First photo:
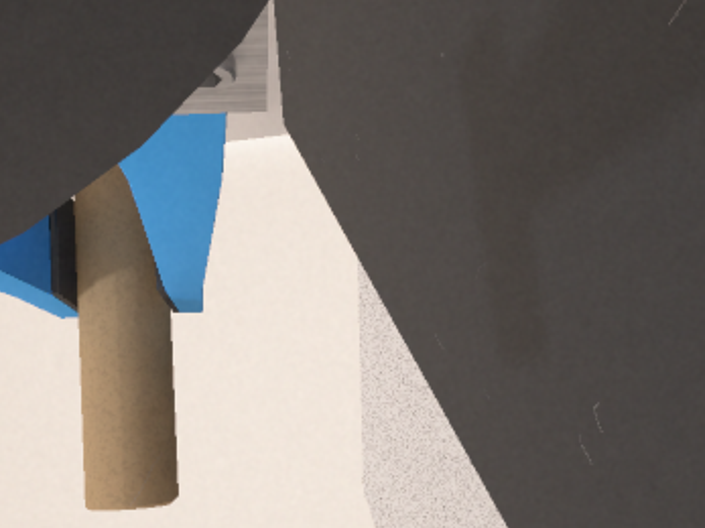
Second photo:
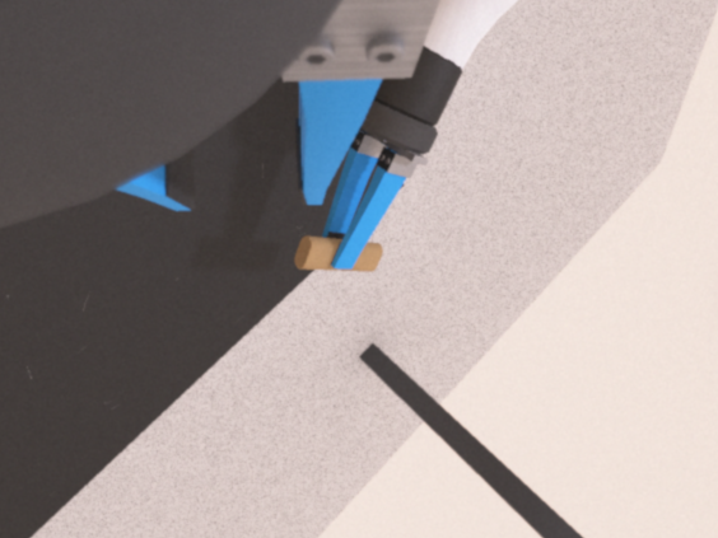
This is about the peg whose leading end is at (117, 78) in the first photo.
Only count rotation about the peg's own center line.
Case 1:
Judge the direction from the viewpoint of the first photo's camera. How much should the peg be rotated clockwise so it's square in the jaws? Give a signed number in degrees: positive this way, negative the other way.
-3
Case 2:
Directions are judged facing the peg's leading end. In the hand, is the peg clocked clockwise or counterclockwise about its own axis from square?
counterclockwise
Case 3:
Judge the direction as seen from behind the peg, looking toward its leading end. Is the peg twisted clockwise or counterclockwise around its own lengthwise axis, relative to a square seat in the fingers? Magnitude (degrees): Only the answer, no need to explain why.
3° clockwise
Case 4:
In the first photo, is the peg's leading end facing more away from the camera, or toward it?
away
